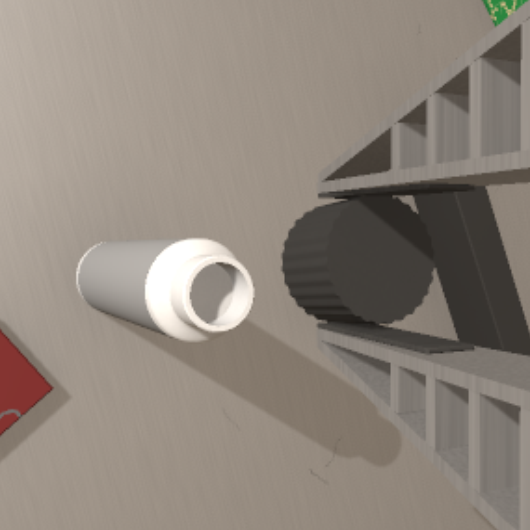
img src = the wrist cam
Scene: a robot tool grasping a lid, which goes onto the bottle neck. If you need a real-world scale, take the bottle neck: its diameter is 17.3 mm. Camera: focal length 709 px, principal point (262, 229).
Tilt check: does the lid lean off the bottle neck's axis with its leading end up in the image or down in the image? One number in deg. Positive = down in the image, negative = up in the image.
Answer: 4.4
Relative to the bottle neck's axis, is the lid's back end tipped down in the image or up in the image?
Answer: Up
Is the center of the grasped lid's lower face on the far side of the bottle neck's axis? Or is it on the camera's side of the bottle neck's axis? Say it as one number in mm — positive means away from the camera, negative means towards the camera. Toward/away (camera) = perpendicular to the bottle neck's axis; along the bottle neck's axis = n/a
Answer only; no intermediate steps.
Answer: 11.4
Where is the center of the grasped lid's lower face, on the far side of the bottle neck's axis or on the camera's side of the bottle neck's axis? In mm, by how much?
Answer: Far side, 11.4 mm
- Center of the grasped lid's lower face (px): (333, 263)
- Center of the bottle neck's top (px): (219, 294)
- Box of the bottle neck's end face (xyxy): [183, 255, 255, 332]
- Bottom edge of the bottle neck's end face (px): (216, 332)
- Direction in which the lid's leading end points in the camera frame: [-0.43, 0.10, 0.90]
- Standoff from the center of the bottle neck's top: 28.4 mm
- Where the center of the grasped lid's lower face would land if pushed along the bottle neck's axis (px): (269, 260)
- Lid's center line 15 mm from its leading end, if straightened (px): (378, 265)
